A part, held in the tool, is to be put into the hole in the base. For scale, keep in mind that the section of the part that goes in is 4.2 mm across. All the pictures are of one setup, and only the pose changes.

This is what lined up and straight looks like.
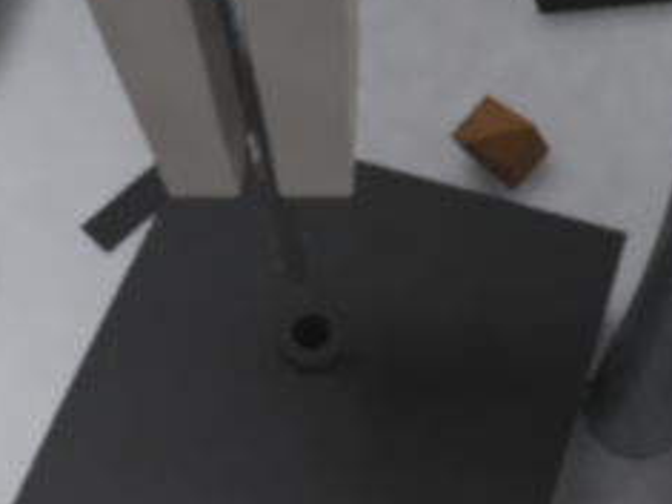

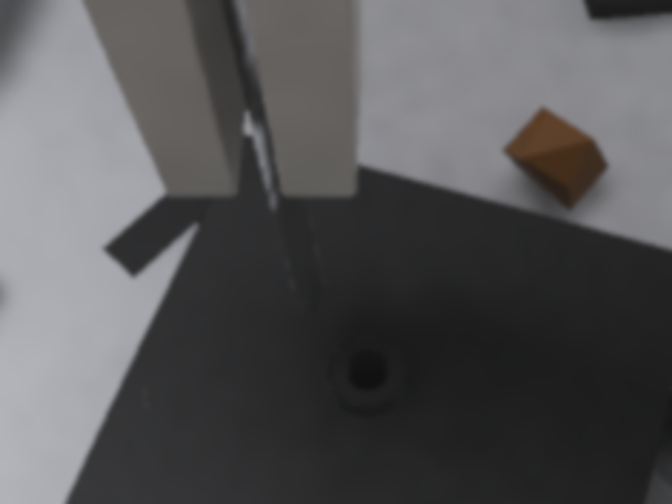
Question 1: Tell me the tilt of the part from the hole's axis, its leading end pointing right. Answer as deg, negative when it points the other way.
1
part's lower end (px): (314, 311)

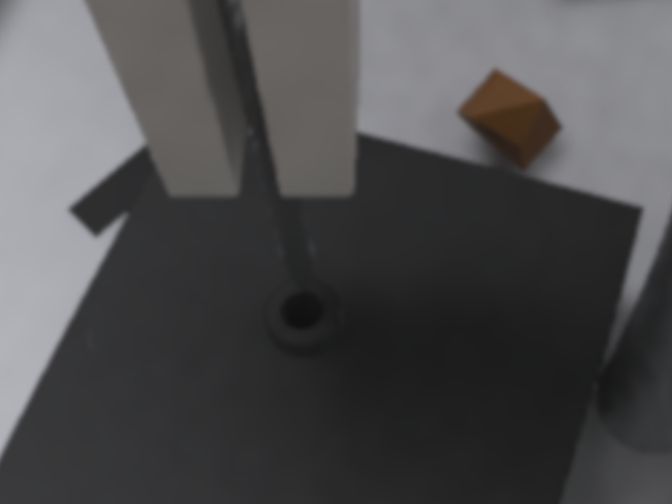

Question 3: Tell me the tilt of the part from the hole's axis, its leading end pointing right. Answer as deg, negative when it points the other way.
0
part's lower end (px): (305, 290)

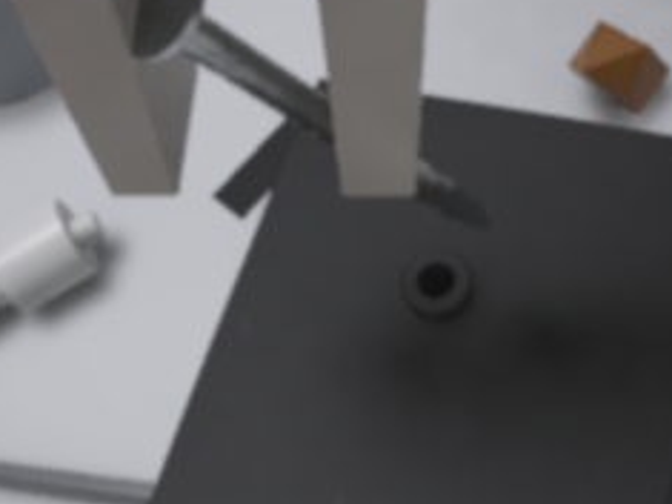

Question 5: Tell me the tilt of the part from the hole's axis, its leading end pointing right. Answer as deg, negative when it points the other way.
20
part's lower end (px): (488, 225)

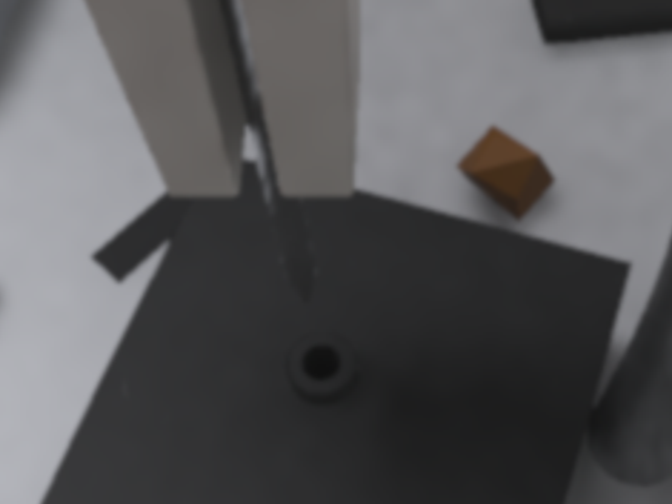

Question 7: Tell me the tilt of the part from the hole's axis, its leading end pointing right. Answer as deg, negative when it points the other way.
0
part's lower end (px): (306, 300)
